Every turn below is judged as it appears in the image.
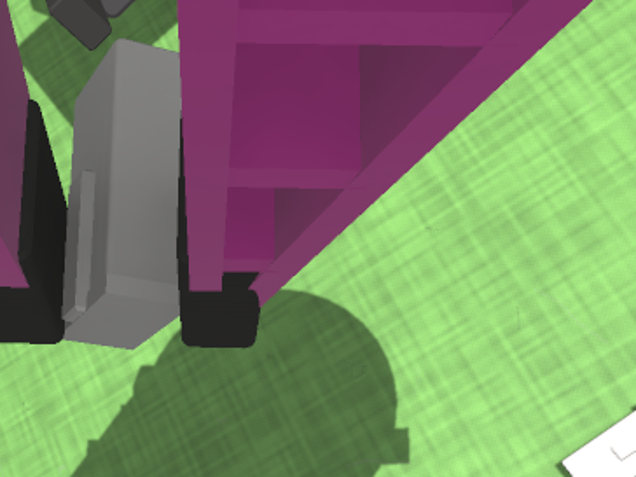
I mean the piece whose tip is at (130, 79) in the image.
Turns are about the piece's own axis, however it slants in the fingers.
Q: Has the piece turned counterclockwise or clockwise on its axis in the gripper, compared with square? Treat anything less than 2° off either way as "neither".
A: clockwise
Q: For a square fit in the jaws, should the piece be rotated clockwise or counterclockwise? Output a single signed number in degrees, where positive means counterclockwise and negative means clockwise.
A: 24
